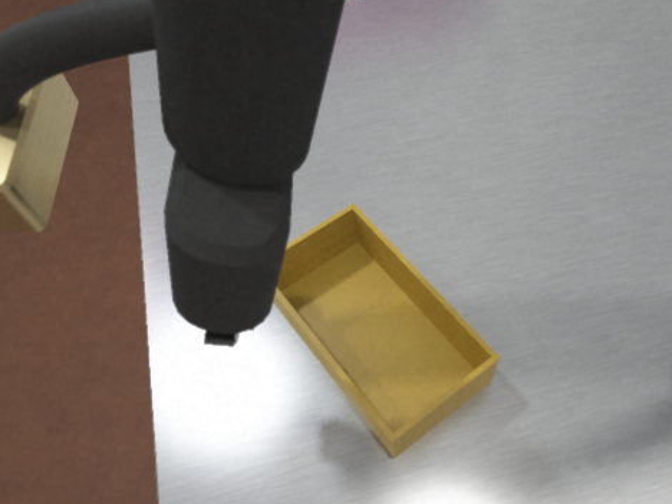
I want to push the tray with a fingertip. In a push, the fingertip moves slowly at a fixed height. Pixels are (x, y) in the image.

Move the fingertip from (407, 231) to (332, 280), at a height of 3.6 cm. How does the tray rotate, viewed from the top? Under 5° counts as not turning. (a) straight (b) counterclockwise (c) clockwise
b
